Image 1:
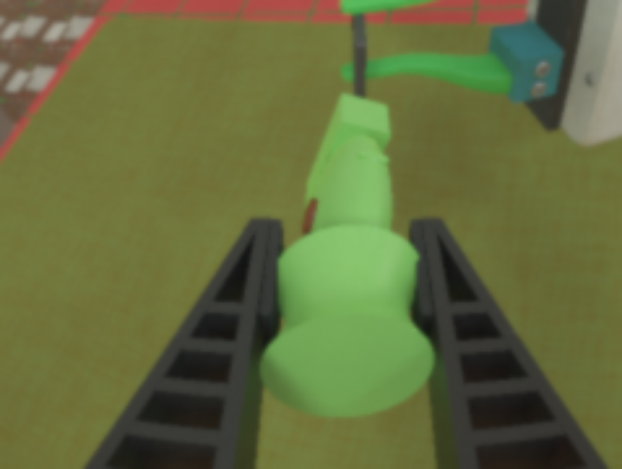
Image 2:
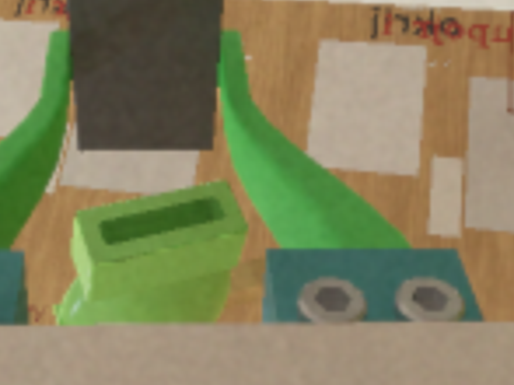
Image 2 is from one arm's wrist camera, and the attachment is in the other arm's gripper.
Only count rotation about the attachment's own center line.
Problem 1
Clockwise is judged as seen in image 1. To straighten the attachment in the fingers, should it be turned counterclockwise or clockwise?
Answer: counterclockwise
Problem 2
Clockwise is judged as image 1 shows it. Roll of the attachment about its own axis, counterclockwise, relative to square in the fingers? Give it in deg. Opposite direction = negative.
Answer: -18
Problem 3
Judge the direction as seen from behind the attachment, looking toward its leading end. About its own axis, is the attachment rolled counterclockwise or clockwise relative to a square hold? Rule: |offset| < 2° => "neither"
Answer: clockwise
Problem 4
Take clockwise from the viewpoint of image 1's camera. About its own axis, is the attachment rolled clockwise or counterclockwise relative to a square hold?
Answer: clockwise
